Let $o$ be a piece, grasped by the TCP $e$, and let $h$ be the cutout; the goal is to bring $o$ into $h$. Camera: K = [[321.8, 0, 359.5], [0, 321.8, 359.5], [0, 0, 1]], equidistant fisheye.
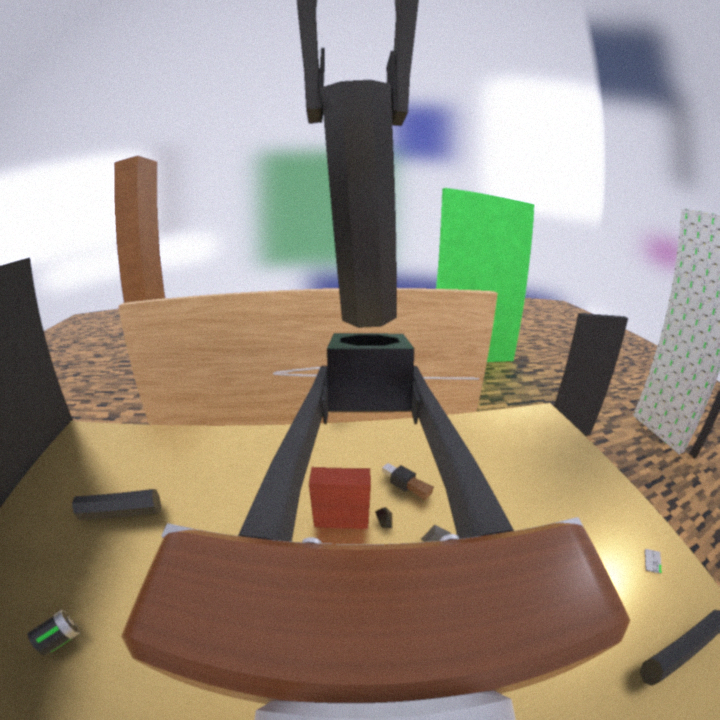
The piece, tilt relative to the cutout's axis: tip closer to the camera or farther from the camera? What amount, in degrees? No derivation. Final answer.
farther, 21 degrees
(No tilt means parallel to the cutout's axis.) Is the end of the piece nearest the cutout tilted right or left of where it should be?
right
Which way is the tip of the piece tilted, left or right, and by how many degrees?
Right, 3 degrees
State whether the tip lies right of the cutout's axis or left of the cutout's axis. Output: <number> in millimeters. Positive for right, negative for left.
-0.3
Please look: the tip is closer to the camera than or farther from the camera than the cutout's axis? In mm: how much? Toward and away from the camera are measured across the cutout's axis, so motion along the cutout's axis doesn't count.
Unclear from this view: probably between 7.0 mm closer and 5.0 mm farther. I'd look again from closer, or from another side.
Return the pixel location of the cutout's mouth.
(369, 339)
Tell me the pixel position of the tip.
(369, 313)
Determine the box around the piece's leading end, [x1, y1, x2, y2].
[342, 301, 396, 327]
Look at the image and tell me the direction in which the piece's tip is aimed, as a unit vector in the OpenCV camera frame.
[0.06, 0.81, 0.58]
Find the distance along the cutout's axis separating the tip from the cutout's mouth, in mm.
14.8 mm
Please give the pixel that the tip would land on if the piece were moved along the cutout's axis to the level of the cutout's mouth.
(368, 341)
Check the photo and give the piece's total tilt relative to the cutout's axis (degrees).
22 degrees
